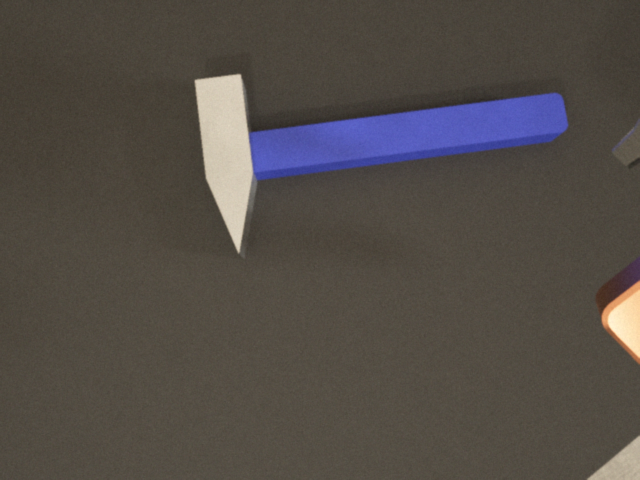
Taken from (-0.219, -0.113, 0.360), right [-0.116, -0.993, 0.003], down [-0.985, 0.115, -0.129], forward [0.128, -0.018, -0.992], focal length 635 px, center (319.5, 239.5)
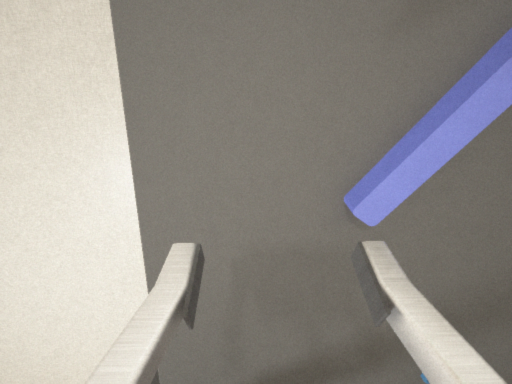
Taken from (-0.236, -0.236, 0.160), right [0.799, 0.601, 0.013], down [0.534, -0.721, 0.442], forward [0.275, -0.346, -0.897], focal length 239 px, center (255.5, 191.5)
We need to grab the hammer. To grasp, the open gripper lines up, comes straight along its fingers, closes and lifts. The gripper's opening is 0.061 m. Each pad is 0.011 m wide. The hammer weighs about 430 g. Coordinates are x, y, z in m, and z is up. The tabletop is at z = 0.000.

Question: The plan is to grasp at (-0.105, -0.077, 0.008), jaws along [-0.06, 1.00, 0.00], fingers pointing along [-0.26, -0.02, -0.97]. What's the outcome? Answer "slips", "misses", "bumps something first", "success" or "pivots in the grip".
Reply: success
